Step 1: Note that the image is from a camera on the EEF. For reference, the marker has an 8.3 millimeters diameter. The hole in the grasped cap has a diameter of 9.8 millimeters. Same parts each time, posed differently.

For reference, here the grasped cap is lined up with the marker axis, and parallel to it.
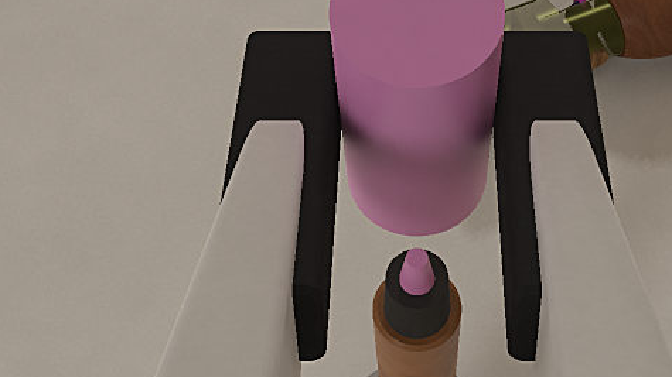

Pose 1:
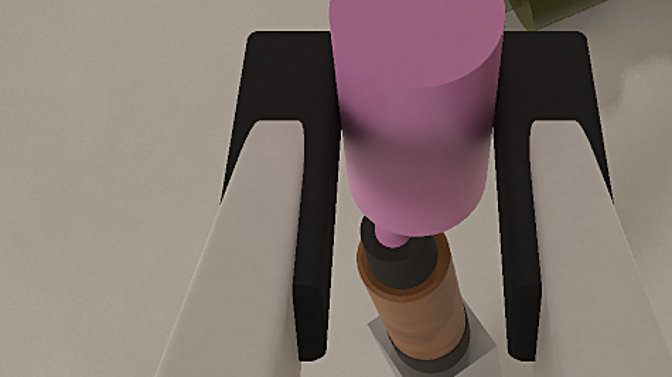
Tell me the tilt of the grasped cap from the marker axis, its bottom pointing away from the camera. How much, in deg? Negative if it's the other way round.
-3

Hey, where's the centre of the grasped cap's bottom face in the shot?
(417, 172)

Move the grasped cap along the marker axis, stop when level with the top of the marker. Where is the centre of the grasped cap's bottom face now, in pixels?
(426, 209)

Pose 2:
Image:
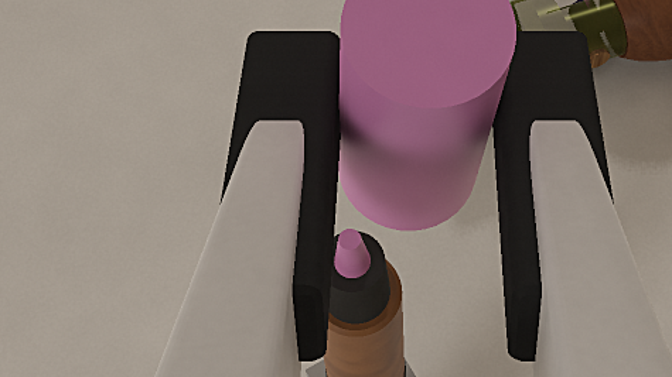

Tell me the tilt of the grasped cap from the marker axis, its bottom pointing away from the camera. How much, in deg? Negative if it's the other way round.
4

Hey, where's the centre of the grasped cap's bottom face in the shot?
(407, 165)

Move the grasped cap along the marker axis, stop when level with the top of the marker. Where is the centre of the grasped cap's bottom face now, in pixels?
(408, 233)

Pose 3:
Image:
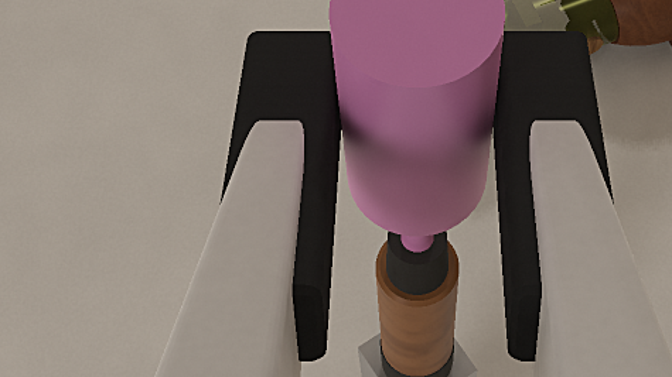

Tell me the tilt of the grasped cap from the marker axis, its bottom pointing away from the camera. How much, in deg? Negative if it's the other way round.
0

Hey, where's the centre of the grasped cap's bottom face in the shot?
(417, 172)

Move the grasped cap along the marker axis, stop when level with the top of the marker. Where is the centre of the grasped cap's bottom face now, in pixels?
(417, 279)

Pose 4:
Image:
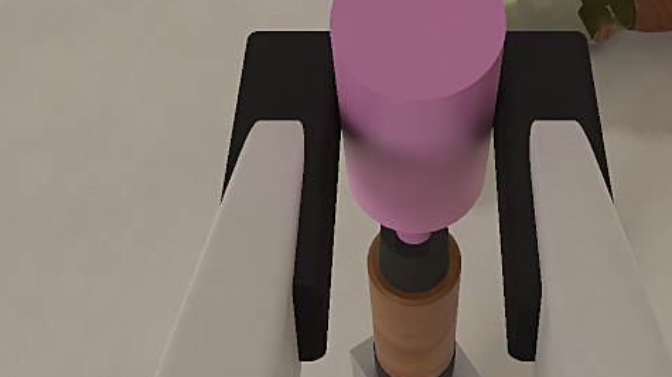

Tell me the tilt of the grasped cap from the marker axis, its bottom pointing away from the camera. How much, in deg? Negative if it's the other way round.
3

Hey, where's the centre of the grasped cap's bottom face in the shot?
(416, 168)

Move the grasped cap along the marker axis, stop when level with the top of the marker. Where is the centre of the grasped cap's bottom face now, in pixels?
(416, 214)
